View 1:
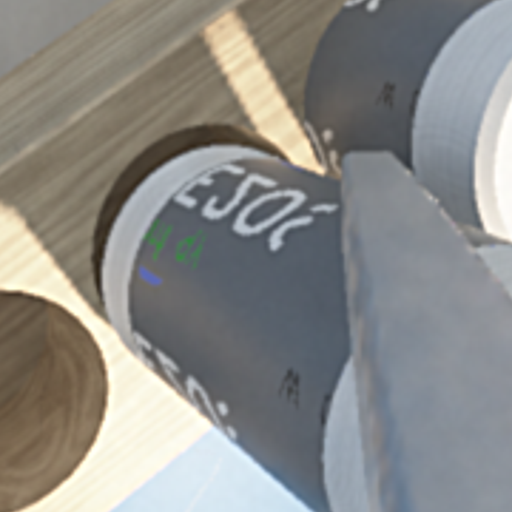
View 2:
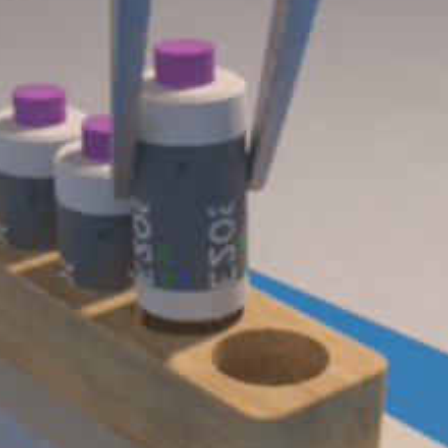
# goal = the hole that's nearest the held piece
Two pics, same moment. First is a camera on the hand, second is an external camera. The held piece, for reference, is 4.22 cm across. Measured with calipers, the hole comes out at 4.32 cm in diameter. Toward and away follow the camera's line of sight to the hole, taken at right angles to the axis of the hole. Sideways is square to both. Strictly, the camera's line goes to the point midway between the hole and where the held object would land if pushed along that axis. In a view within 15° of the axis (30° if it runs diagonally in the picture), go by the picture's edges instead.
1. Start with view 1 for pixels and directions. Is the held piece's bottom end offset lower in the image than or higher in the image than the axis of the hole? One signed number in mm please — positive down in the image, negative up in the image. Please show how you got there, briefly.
Leading end at (211,263), hole at (206,243)
Gap along the axis ≈ 4.9 mm
Pushed straight in, it lands at (199,255)
Its miss has a component of 14.0 px down in the image
Scale that way ≈ 5.6 px/mm
Offset = 14.0 / 5.6 = 2.5 mm
Final answer: 2.5
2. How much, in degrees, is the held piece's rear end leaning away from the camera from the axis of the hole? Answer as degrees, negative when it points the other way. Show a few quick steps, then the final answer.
If it were straight, the held piece would be seen about 32° from end-on
It's seen about 32° from end-on
Its rear end leans 32 - 32 = 0°
Final answer: 0
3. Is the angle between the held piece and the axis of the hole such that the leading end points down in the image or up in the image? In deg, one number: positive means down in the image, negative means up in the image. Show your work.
Leading end at (211,263)
30 mm back along its center line: (302,316)
If it were straight, that would be at (297,323)
The difference has a component of 8.6 px up in the image
At about 6.64 px/mm, that's 8.6 / 6.64 = 1.3 mm
Its rear end leans asin(1.3 / 30) = 2° that way, so its leading end points down in the image
Final answer: 2
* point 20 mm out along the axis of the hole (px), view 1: (259,278)
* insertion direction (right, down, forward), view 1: [-0.45, -0.30, 0.84]
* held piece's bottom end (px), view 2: (193,299)
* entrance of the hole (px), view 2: (187,309)
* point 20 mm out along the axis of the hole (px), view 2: (187,261)
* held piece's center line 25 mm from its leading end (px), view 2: (191,238)
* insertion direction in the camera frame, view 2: [-0.07, 0.88, 0.46]
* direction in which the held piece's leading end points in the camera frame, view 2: [-0.03, 0.89, 0.45]
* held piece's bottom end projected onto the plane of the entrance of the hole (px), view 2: (193,310)
